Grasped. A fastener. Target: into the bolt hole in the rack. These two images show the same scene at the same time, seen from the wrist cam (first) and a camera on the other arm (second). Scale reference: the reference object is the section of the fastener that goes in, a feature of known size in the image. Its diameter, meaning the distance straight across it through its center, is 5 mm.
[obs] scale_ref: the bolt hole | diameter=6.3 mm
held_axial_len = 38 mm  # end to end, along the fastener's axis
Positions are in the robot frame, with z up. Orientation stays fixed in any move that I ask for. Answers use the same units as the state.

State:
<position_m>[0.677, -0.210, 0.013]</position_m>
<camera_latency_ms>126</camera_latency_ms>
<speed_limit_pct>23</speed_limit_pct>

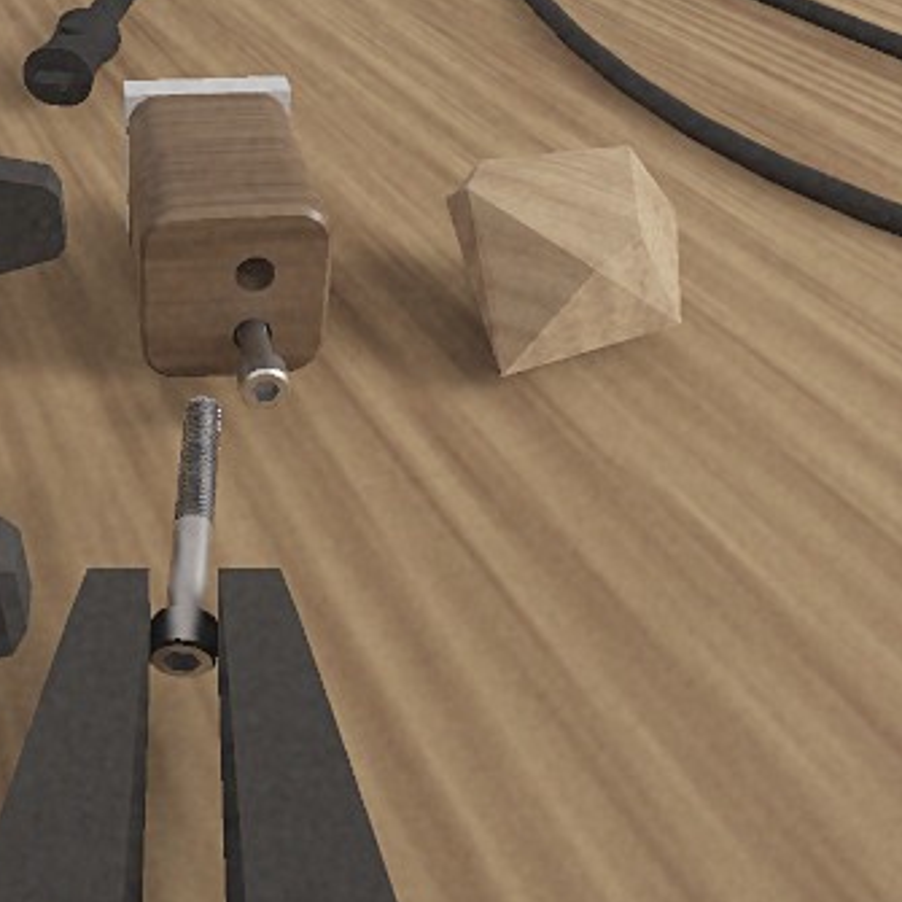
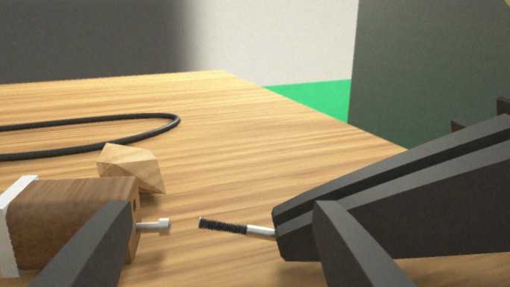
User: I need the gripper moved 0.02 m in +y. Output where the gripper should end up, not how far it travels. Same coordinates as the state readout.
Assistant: [0.677, -0.190, 0.013]
